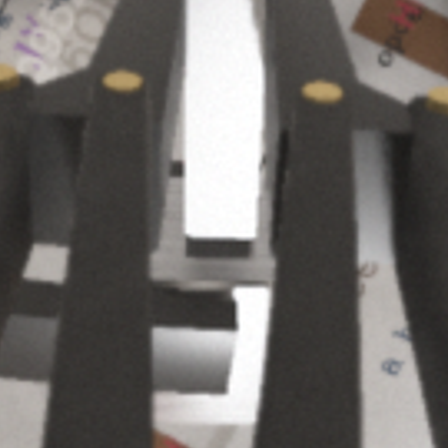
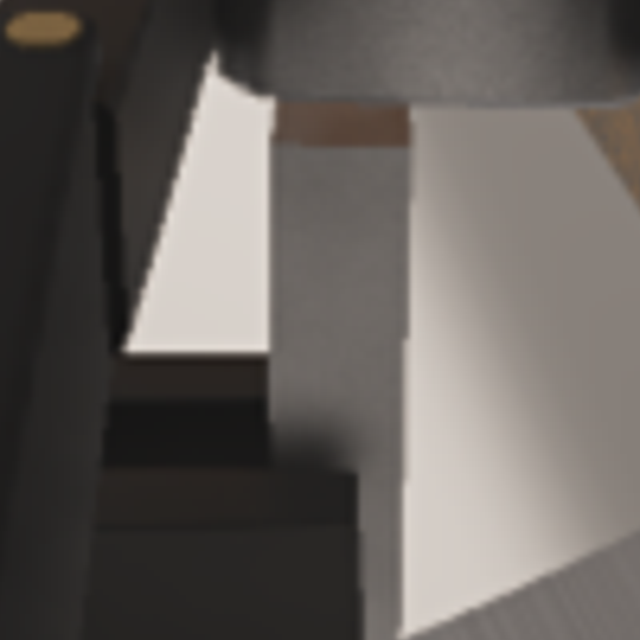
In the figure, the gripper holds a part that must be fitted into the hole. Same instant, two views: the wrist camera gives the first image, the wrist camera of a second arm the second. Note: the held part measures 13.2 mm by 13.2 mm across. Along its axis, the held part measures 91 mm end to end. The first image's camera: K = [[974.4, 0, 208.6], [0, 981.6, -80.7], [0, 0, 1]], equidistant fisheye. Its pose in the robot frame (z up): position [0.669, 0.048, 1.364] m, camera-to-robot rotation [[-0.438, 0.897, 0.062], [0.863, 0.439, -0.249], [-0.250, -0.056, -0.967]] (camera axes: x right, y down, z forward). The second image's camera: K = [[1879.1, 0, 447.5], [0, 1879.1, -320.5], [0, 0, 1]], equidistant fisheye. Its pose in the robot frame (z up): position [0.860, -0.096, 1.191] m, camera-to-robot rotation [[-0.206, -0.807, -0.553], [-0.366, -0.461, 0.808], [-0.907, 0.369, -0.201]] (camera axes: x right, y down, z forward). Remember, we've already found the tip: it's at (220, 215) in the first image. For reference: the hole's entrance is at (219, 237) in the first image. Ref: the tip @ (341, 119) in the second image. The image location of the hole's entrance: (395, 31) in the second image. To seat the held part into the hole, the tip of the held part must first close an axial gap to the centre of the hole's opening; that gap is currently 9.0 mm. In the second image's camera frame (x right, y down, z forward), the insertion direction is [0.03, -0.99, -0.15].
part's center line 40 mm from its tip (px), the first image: (225, 33)
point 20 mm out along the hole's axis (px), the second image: (391, 224)
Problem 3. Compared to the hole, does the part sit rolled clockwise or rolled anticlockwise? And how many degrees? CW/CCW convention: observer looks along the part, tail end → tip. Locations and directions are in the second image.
clockwise, 2°
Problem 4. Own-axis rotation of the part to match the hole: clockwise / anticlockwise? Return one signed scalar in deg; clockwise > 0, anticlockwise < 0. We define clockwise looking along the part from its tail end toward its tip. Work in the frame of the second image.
-2
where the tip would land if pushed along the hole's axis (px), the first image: (219, 251)
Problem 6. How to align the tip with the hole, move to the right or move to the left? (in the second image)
right
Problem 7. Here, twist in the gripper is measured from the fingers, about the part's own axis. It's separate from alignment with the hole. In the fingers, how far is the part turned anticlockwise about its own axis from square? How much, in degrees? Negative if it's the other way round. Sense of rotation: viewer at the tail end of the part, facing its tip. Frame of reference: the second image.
0
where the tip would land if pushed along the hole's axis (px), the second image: (342, 30)
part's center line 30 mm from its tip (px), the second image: (339, 390)
